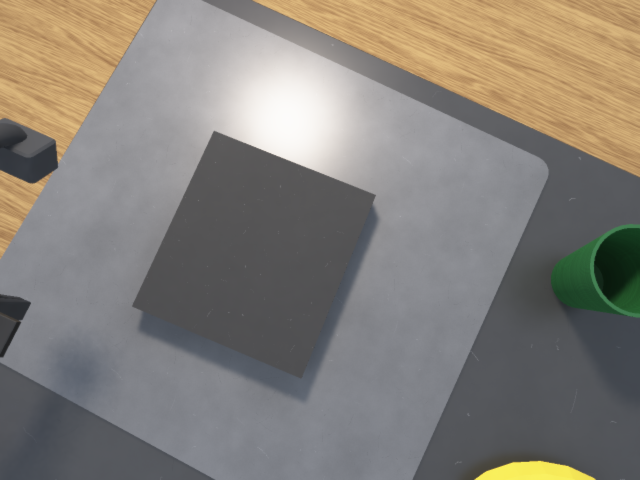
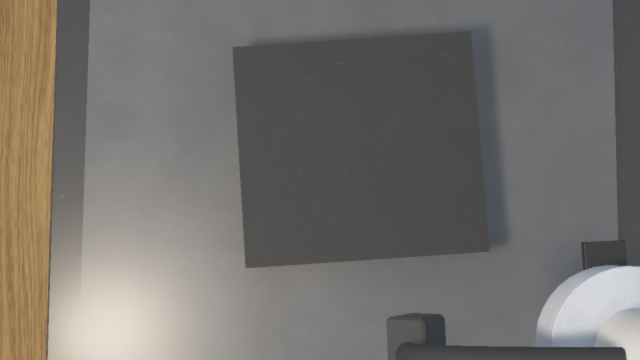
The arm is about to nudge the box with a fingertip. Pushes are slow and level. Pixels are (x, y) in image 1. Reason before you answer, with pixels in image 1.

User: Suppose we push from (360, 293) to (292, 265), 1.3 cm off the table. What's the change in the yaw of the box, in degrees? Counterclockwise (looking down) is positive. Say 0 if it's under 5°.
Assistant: Center of mass: (258, 252)
Looking along the push, its line passes 0.1 cm right of the center of mass.
That leaves almost no lever to turn it.
Answer: 0
